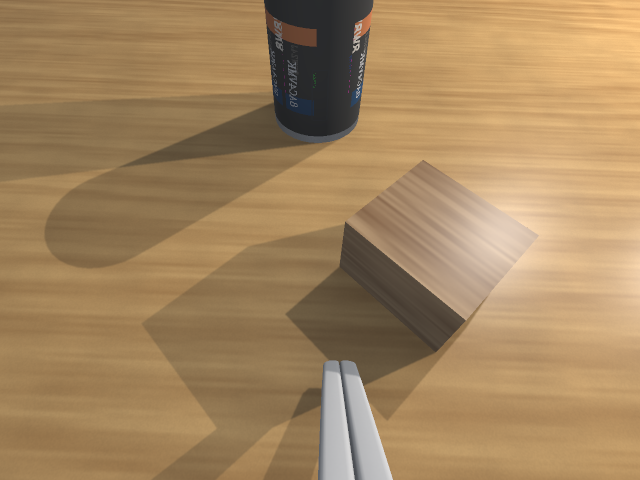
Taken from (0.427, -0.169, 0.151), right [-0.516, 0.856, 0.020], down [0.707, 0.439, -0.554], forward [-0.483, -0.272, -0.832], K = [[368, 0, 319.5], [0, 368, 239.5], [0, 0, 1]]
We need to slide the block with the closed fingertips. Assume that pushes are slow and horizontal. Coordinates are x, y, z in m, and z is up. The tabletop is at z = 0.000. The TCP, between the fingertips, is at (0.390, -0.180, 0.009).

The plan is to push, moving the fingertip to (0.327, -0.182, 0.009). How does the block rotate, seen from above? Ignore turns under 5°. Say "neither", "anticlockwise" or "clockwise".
clockwise
